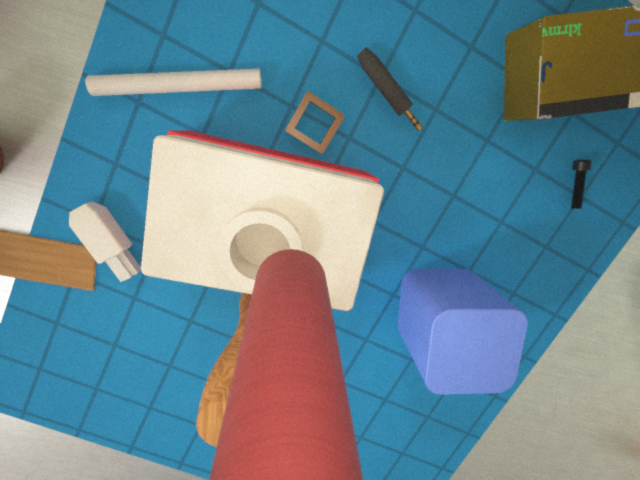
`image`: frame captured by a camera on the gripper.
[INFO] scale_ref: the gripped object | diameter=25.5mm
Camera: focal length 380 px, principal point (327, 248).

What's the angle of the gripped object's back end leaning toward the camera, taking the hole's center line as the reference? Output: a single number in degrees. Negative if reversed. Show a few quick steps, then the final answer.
Tip at (291, 282)
50 mm back along its center line: (289, 370)
If it were straight, that would be at (287, 361)
The difference has a component of 9.0 px away from the camera
At about 3.64 px/mm, that's 9.0 / 3.64 = 2.5 mm
Its back end leans asin(2.5 / 50) = 3° that way, so its tip points toward the camera
Final answer: -3
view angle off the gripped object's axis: 25°
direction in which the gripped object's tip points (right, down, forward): [-0.08, -0.34, 0.94]
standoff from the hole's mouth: 27.1 mm
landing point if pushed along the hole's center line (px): (292, 258)
